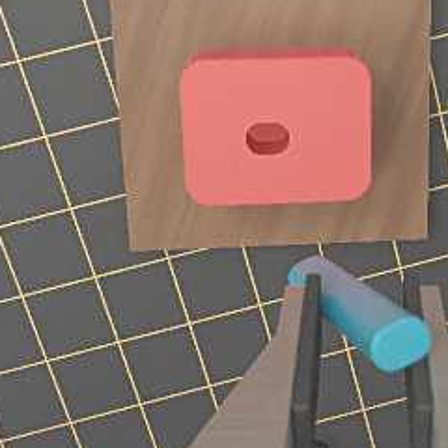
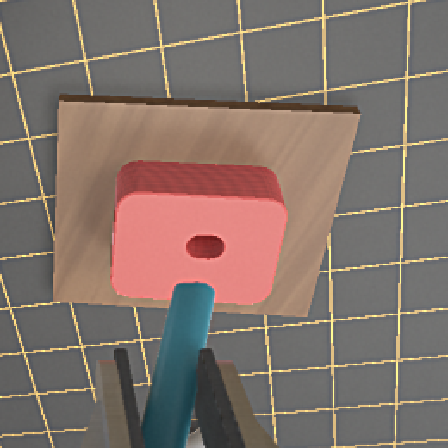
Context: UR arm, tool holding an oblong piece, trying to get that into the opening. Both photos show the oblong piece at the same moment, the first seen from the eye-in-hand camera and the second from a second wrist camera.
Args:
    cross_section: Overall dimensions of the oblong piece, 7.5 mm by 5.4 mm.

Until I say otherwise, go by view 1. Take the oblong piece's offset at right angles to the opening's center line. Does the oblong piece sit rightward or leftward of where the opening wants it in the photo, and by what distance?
Rightward, 5.4 mm
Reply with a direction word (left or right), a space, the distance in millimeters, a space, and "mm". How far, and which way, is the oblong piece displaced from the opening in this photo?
right 5.4 mm
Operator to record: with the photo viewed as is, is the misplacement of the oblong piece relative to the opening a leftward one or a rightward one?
Rightward
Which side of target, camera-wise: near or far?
Far.
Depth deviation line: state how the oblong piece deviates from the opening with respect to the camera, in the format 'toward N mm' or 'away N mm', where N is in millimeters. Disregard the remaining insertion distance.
away 14.5 mm
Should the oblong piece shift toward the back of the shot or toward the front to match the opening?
Toward the front
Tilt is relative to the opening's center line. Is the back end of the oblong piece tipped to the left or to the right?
right
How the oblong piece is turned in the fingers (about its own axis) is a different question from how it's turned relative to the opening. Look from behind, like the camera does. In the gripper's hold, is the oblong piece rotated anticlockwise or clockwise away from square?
It's rotated anticlockwise by 22 degrees.
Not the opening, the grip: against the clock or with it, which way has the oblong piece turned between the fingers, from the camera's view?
against
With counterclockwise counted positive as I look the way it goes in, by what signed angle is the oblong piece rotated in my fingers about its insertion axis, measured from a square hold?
22°
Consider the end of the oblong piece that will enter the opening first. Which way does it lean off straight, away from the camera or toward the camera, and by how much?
Away from the camera, 11°
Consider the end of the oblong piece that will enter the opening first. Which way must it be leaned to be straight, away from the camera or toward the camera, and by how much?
Toward the camera, 11°
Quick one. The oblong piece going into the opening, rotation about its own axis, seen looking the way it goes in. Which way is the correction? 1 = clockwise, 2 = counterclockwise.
1
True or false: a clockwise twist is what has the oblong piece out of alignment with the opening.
False
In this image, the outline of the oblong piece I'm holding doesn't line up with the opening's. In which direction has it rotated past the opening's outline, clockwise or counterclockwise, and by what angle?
Counterclockwise, 20°.
